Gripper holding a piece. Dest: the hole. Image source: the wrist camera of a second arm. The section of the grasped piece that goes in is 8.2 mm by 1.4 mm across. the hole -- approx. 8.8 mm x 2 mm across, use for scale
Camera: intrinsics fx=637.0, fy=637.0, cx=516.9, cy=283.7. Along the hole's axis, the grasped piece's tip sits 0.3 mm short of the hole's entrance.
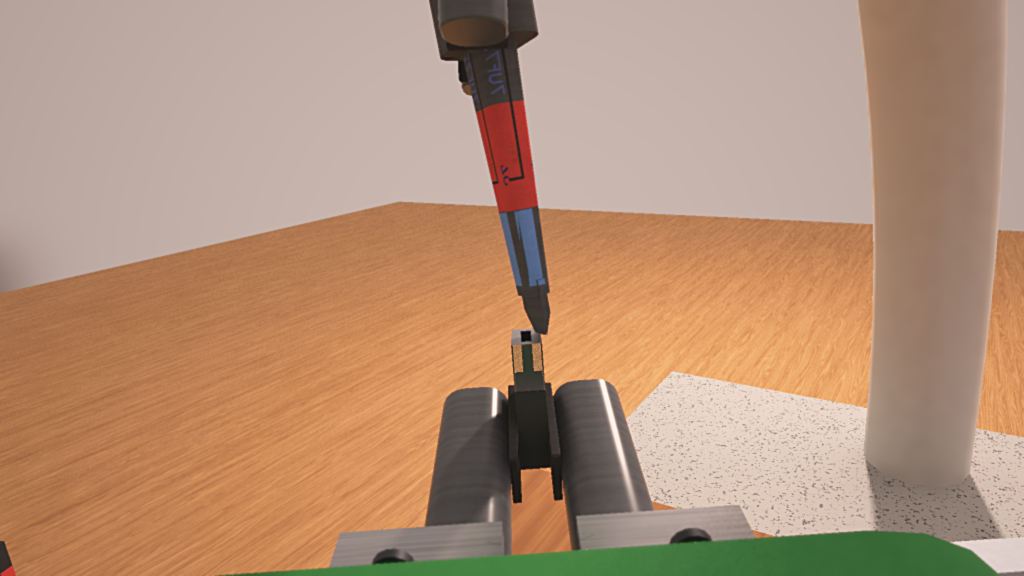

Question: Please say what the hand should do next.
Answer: Swing the piece's back end 6 deg to the right, pivoting on its tip. Roll it 25 deg clockwise, as seen from its back end. Shift the piece 2.9 mm to the left. Then push it straight in.
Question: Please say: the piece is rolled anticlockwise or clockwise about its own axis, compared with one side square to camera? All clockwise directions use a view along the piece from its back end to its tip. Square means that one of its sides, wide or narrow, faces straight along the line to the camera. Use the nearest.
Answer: anticlockwise
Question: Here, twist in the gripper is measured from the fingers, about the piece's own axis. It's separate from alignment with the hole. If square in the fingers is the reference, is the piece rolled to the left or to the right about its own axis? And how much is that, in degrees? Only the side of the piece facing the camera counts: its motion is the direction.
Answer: 25 deg right
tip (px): (541,333)
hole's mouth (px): (526,336)
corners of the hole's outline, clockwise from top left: (520,331), (530,330), (531,341), (521,342)
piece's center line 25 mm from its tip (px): (517,202)
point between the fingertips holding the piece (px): (481,66)
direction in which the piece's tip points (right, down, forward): [0.18, 0.97, 0.16]
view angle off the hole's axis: 76 deg
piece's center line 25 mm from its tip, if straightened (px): (532,200)
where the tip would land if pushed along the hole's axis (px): (541,334)
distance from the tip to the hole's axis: 2.9 mm
